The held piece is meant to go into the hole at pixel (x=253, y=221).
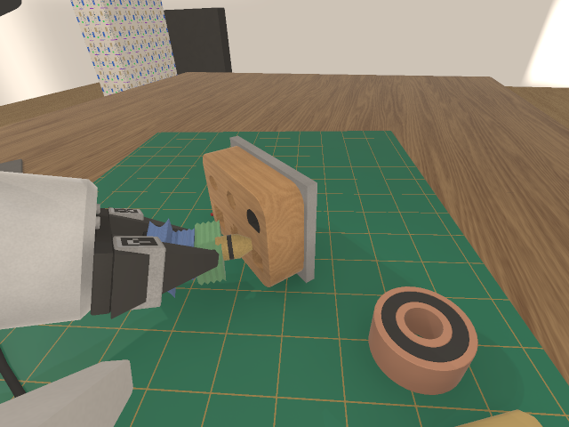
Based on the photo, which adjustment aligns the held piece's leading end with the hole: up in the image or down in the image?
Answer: up
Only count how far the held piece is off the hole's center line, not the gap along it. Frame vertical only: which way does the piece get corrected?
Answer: Toward the top
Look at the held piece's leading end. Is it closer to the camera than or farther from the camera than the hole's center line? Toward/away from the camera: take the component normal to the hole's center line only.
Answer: farther
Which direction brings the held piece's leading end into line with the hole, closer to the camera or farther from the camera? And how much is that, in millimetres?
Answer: closer, 5.0 mm
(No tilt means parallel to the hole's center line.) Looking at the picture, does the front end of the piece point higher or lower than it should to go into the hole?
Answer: lower
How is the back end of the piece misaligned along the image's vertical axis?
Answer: Tilted up
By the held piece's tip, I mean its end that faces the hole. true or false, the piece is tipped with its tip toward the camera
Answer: true
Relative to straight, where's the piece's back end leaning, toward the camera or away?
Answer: It's leaning away from the camera.
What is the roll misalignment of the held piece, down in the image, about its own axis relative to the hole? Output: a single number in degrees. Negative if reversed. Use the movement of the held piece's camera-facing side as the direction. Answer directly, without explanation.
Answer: 5
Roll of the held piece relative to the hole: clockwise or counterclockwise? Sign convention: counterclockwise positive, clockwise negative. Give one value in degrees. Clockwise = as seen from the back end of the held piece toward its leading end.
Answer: -5
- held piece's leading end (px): (251, 243)
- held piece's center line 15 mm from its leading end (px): (224, 248)
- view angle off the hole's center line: 70°
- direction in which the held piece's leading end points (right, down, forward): [0.97, -0.14, 0.18]
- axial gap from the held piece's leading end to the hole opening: 4.0 mm
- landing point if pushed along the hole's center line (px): (257, 241)
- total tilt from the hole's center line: 21°
